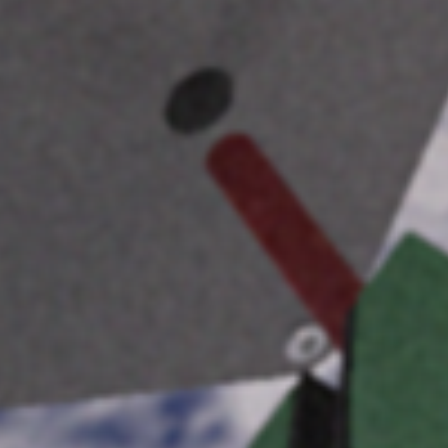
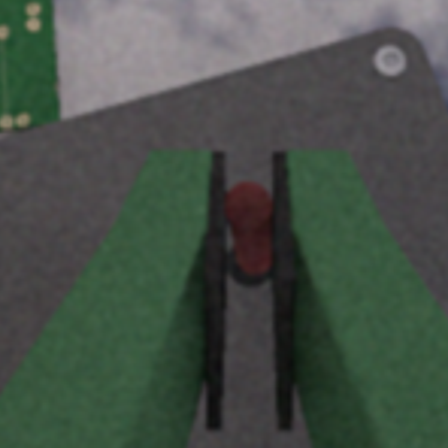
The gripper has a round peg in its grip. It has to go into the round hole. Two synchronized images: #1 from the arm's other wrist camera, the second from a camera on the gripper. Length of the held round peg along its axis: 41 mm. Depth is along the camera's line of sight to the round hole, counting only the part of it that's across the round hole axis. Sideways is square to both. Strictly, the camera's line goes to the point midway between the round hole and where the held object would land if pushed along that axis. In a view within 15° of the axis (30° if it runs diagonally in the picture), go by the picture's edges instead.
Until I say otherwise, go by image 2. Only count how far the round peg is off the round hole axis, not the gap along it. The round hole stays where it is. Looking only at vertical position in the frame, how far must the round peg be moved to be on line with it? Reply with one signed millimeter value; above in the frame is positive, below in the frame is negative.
+1.2 mm

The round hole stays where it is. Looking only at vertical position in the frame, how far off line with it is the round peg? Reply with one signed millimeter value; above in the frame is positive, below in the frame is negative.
-1.2 mm

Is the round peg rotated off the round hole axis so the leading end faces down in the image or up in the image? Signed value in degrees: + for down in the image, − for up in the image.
-8
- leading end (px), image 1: (231, 156)
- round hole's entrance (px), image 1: (201, 102)
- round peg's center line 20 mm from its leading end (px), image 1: (337, 299)
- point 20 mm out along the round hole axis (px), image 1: (325, 248)
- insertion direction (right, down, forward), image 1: [-0.55, -0.65, 0.53]
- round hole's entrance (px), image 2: (250, 262)
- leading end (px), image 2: (255, 256)
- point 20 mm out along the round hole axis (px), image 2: (250, 218)
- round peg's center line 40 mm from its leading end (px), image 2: (248, 206)
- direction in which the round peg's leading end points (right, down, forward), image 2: [0.01, 0.16, 0.99]
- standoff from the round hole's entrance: 7.5 mm
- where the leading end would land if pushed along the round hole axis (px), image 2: (254, 271)
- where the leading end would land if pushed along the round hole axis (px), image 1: (186, 103)

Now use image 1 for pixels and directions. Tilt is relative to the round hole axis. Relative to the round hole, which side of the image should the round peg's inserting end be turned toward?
Left

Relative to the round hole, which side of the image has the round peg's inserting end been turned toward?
Right

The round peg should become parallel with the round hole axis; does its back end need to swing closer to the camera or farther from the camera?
farther

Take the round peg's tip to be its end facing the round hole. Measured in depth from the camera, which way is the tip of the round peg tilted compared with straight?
Away from the camera
